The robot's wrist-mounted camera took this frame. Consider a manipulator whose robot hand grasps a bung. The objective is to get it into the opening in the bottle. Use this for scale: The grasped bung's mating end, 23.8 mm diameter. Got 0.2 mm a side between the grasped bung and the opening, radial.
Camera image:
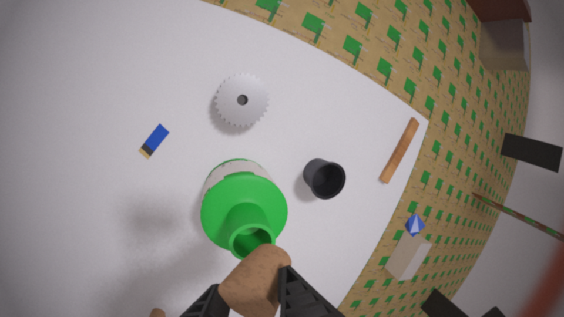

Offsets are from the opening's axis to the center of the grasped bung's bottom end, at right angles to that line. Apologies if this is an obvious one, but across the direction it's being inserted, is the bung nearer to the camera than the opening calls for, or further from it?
nearer

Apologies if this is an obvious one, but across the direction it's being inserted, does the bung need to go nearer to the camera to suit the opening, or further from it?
further

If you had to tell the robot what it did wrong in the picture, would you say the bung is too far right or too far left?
I'd say it's too far right.

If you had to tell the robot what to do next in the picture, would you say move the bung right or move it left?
I'd say move it left.

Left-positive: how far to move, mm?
7.9 mm

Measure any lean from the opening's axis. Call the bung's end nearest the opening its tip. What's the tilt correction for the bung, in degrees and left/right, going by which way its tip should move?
36° left

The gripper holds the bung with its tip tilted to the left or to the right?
The tip is tilted to the right.
